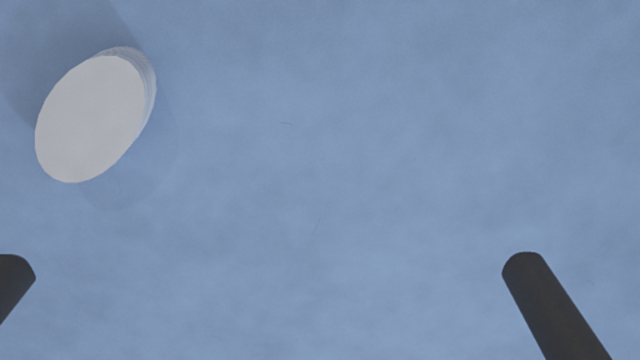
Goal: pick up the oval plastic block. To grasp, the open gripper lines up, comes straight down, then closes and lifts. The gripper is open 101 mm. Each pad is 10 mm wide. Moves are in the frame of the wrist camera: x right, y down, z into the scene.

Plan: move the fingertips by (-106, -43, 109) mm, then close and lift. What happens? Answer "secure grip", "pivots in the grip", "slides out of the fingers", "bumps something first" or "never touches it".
secure grip
